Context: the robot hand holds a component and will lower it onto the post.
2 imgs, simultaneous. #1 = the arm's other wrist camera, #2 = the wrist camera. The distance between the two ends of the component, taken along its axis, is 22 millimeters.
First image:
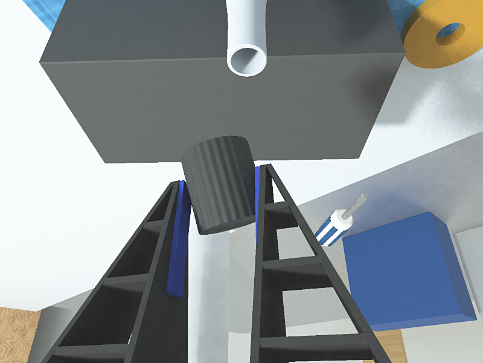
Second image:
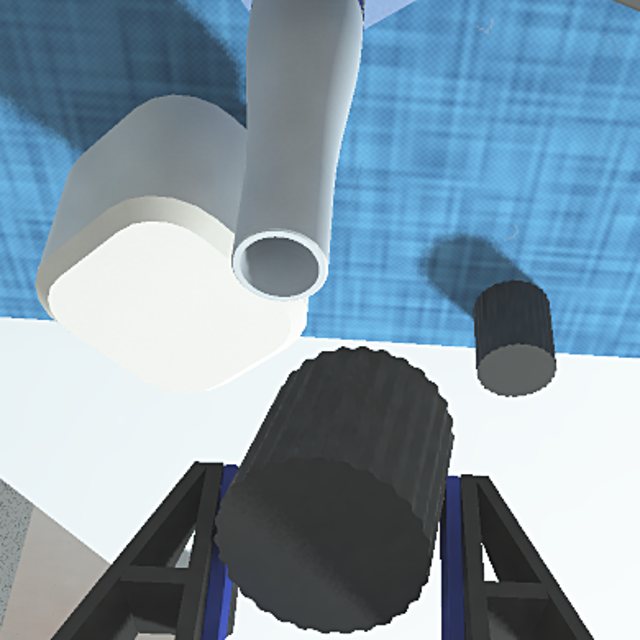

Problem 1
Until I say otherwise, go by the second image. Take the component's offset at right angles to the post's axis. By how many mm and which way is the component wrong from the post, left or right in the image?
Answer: 11.2 mm right
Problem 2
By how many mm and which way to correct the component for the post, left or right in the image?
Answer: 11.2 mm left
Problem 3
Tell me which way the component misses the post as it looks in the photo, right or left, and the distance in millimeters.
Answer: Right, 11.2 millimeters
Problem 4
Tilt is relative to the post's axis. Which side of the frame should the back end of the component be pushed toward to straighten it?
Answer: Right
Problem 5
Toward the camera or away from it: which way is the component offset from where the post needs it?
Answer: Toward
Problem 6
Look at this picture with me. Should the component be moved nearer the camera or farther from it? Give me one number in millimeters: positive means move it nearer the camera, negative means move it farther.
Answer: -4.5 mm
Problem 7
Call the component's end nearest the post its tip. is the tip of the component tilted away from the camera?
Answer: yes
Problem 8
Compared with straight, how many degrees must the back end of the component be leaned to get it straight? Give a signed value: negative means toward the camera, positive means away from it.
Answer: +21°
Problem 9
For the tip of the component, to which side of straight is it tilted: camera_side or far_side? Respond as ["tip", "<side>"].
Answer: ["tip", "far_side"]
